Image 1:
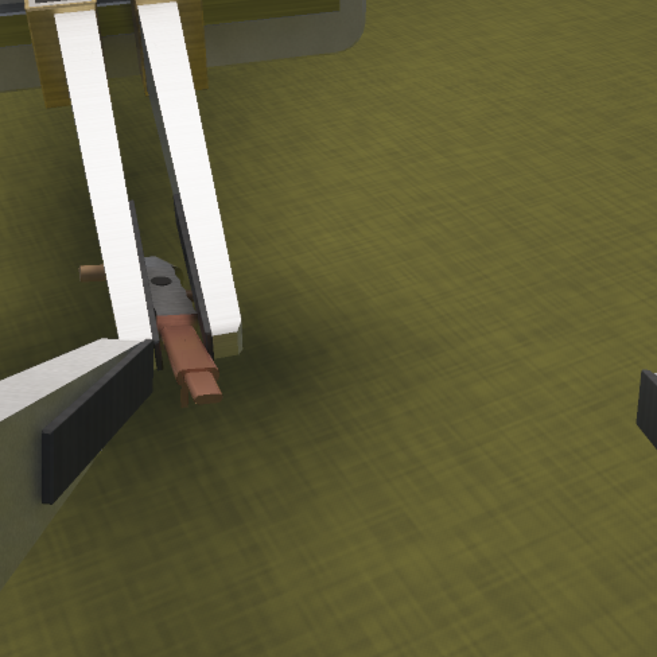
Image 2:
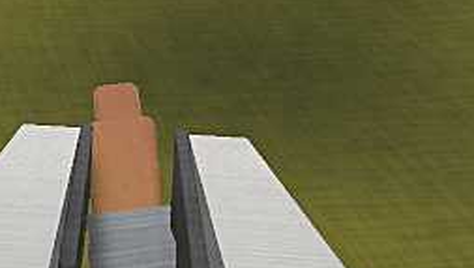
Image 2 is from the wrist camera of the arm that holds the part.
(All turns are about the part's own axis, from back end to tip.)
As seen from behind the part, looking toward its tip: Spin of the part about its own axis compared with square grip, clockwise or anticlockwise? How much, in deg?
9.1° anticlockwise
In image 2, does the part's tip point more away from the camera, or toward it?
away
